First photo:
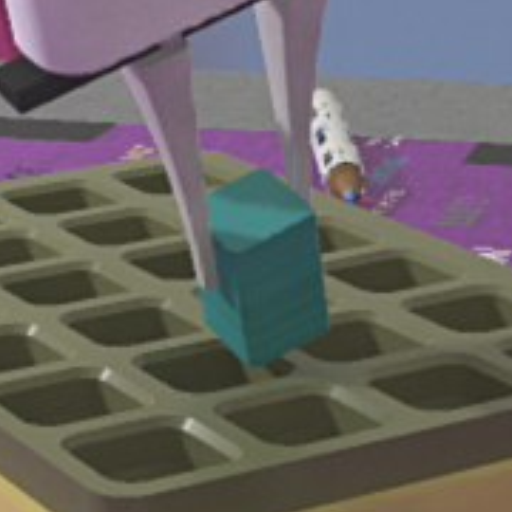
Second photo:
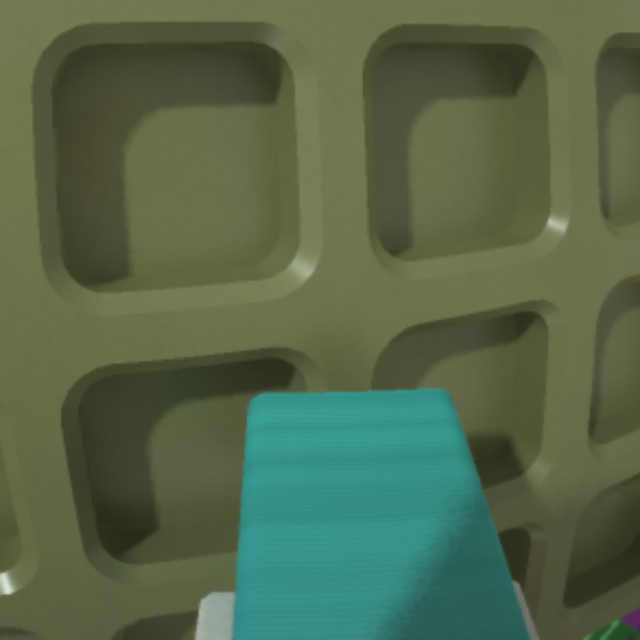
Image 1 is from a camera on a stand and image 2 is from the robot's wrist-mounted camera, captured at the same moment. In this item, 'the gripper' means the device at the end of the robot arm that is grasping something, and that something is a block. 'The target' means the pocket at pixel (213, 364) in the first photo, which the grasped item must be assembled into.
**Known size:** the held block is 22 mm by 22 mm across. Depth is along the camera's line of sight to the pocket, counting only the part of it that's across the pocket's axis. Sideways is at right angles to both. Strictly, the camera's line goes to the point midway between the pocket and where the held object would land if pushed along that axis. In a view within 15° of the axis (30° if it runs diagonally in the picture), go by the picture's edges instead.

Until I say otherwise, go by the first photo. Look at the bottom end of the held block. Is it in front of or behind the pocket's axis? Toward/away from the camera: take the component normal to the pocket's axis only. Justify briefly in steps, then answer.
The first photo: leading end at [267, 325], pocket at [213, 364]
The second photo: leading end at [347, 461], pocket at [204, 476]
Let g be the gap along the axis, d the offset away from the first photo's camera, and s the offset to the right in the first photo
s ≈ 12.2 mm
In the first photo it looks 8.7 mm out along the axis: 0.94 g + 0.34 d = 8.7
In the second photo it looks 4.5 mm out along the axis: 0.51 g - 0.61 d + 0.6 s = 4.5
Solving: g = 5.8 mm, d = 9.5 mm
=> behind
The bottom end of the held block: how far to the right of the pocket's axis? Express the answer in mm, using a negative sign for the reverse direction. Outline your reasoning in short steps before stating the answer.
Leading end at [267, 325], pocket at [213, 364]
Gap along the axis ≈ 5.9 mm
Pushed straight in, it lands at [267, 349]
Its miss has a component of 54.0 px to the right
Scale that way ≈ 4.43 px/mm
Offset = 54.0 / 4.43 = 12.2 mm
=> 12.2
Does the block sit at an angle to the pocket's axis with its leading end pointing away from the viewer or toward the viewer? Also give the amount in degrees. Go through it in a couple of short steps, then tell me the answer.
If it were straight, the block would be seen about 71° from end-on
It's seen about 48° from end-on
Its back end leans 71 - 48 = 23° toward the viewer, so its leading end points away from the viewer
=> away, 23°
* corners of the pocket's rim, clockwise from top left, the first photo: [131, 358], [234, 337], [297, 370], [191, 393]
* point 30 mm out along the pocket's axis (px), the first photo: [211, 236]
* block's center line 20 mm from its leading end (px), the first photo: [256, 258]
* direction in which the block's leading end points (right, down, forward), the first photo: [0.18, 0.76, 0.63]
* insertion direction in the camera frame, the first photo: [0.04, 0.96, 0.29]
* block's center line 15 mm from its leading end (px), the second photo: [358, 563]
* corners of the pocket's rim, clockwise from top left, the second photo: [73, 383], [311, 357], [317, 544], [105, 577]
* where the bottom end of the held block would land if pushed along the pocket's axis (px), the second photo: [328, 440]
